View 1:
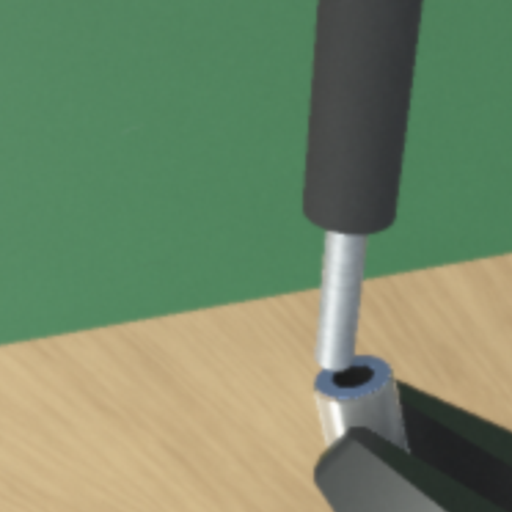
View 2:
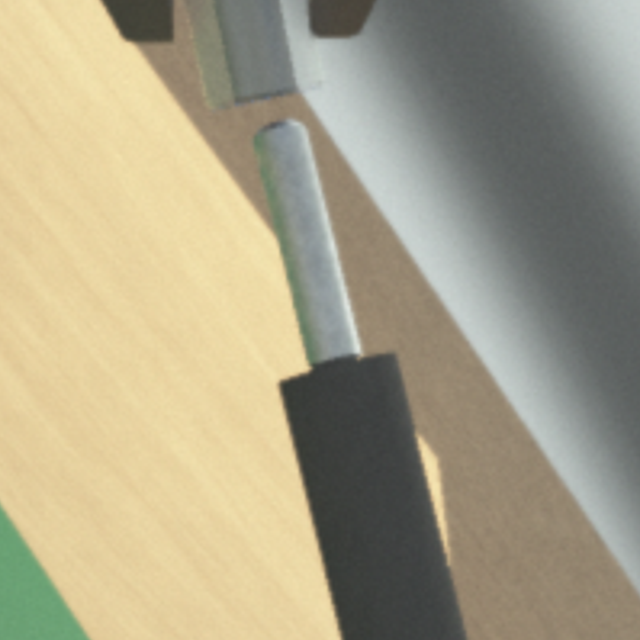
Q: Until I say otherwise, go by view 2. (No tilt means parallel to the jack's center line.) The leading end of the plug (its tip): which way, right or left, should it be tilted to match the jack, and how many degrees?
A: Right, 2°
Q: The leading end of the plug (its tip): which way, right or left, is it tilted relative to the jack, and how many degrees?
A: Left, 2°
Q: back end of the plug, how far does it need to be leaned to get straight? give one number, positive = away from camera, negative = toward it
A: +16°
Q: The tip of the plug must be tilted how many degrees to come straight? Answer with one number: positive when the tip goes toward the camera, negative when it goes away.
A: +16°
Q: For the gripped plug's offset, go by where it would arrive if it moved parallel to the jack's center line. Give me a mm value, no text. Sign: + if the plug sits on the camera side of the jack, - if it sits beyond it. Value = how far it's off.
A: -2
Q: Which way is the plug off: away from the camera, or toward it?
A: away
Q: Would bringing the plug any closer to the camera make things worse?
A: No
